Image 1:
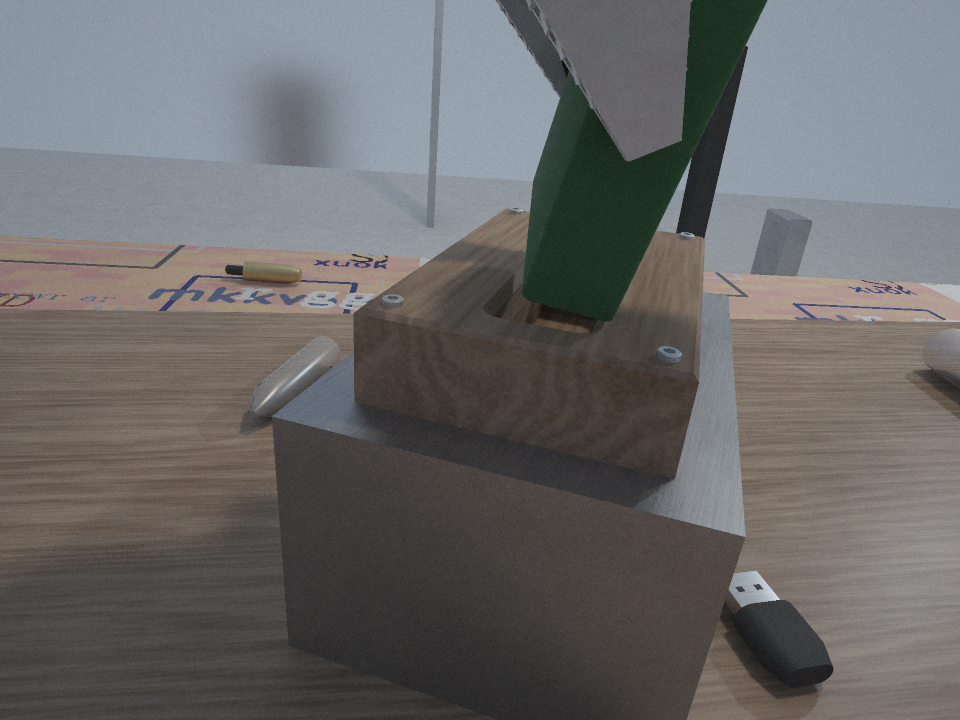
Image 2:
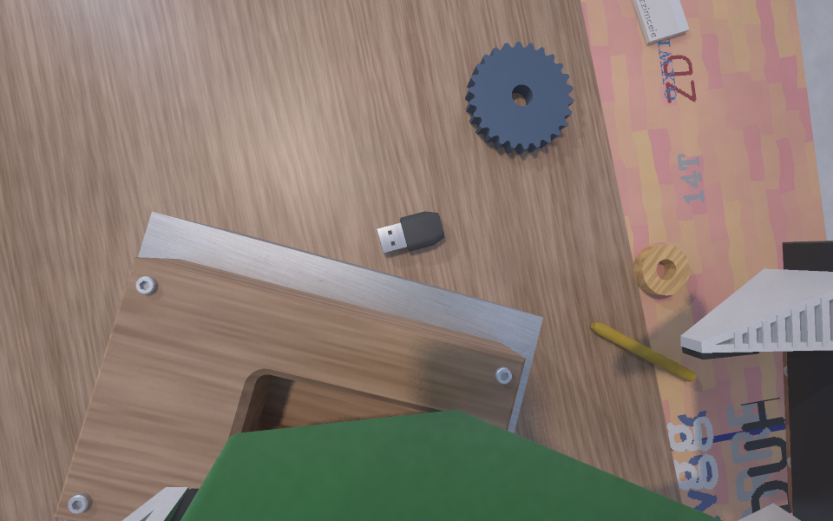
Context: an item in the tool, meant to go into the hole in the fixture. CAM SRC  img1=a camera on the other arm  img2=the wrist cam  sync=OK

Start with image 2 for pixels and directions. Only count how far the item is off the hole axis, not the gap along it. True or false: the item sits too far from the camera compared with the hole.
True
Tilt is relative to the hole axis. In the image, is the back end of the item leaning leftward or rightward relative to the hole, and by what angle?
Rightward, 13°
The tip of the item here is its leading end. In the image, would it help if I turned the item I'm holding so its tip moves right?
Yes
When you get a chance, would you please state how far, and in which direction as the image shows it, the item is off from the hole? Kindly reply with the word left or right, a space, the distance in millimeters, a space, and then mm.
right 1.5 mm
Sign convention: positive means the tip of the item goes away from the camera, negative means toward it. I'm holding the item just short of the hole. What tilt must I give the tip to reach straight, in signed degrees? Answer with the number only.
-13
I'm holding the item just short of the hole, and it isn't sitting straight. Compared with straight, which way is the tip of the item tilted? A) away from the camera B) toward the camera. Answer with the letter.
A
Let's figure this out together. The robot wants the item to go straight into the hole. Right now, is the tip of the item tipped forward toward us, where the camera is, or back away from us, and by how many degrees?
Back away from us, 13 degrees.
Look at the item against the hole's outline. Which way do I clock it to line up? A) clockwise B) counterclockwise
A
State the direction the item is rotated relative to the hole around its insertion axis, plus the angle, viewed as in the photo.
counterclockwise, 14°
